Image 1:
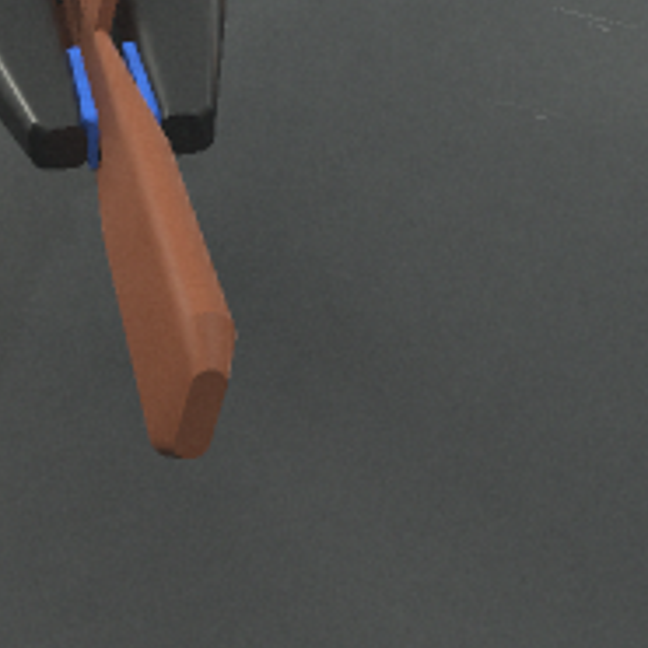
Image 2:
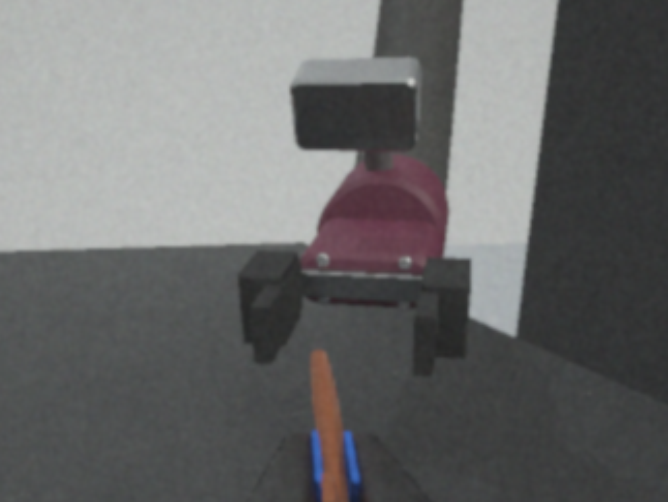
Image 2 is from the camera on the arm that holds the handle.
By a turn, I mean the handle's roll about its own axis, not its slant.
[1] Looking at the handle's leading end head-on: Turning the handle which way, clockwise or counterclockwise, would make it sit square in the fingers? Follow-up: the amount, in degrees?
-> 16.7° counterclockwise
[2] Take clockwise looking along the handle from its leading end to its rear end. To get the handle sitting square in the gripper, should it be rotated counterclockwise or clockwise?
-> Counterclockwise
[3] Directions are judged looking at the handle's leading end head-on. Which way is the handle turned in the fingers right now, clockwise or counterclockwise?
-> Clockwise
